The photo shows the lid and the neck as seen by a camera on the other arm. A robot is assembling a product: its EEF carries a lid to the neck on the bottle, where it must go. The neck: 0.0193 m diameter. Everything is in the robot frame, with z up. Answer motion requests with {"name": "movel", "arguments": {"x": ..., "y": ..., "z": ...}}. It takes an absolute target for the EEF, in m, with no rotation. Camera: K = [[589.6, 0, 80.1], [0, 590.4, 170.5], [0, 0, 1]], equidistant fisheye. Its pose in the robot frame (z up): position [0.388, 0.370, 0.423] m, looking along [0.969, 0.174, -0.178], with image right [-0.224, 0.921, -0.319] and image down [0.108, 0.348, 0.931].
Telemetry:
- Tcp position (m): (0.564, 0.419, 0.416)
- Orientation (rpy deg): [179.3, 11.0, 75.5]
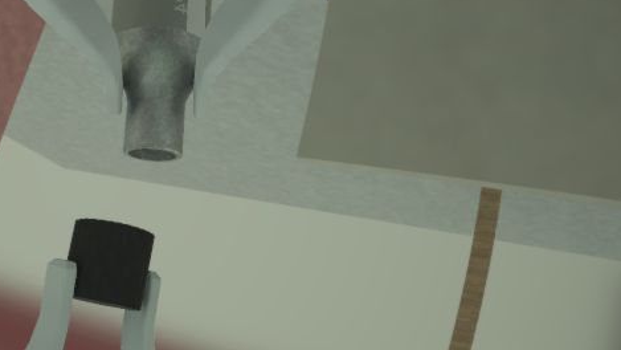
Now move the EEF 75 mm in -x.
{"name": "movel", "arguments": {"x": 0.489, "y": 0.419, "z": 0.416}}
